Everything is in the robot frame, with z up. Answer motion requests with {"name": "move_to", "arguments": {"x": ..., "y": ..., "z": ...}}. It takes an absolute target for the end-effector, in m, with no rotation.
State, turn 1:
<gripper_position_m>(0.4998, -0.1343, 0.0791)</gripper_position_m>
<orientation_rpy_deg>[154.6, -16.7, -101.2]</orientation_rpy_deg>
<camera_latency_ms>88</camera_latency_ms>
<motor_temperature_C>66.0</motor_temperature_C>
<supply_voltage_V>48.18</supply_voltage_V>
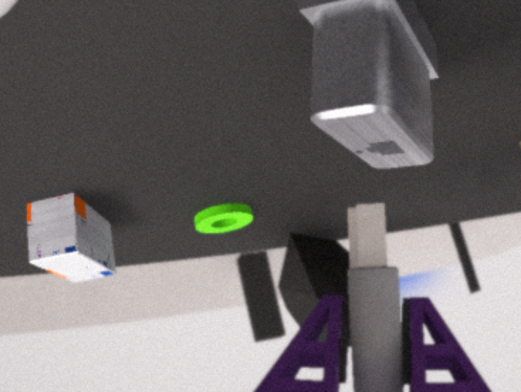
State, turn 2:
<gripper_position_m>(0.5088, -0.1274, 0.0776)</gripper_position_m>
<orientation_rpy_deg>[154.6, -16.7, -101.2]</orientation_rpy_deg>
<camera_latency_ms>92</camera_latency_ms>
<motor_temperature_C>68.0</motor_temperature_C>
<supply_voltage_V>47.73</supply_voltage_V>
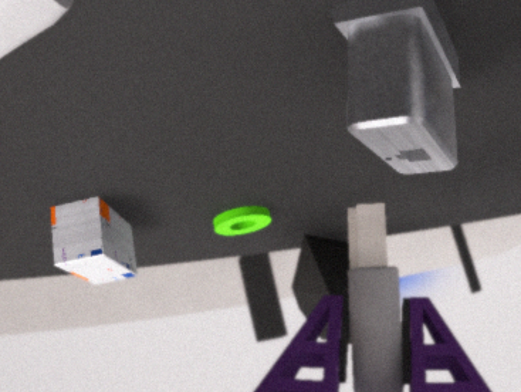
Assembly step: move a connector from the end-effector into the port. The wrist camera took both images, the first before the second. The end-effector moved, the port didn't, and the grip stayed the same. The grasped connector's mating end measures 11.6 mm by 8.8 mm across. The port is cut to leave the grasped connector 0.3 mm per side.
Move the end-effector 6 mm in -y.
{"name": "move_to", "arguments": {"x": 0.5088, "y": -0.1334, "z": 0.0776}}
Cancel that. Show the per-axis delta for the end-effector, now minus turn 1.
(0.0090, 0.0069, -0.0015)
